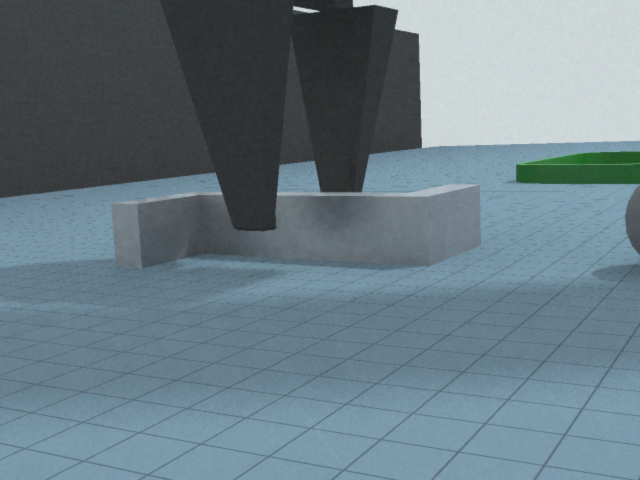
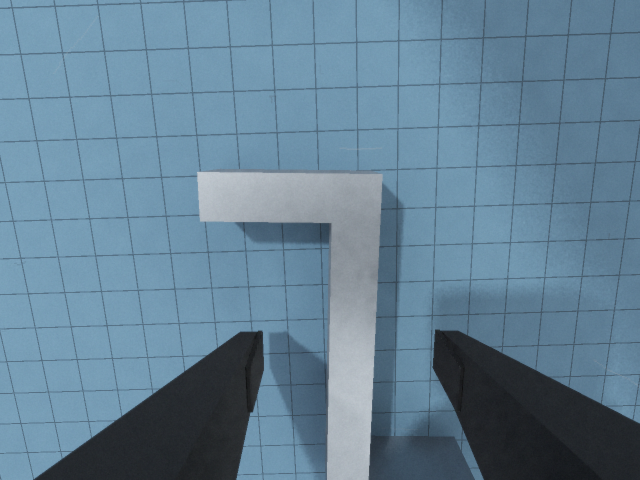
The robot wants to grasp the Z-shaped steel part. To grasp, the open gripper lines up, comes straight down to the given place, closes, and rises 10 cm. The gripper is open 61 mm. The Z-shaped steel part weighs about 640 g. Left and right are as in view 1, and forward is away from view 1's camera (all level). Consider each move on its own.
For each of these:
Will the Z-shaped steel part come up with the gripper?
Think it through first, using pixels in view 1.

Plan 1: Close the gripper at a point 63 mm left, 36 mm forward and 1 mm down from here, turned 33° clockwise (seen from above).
Open fingertips: (104, 224) and (230, 212)
Their height above the table: 15 mm
Way in: clear.
The fingers overlap it by 12 mm from their tips.
They meet a corner or a slope.
That's too steep for friction to hold.
Answer: No

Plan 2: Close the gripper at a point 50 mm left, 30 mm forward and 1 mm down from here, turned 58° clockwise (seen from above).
Open fingertips: (128, 221) and (260, 215)
Their height above the table: 15 mm
Way in: clear.
The fingers overlap it by 12 mm from their tips.
They meet a corner or a slope.
That's too steep for friction to hold.
Answer: No

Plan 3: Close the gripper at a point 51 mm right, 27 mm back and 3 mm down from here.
Open fingertips: (394, 239) and (456, 220)
Their height above the table: 13 mm
Way in: a finger hits the Z-shaped steel part at (469, 188).
Answer: No
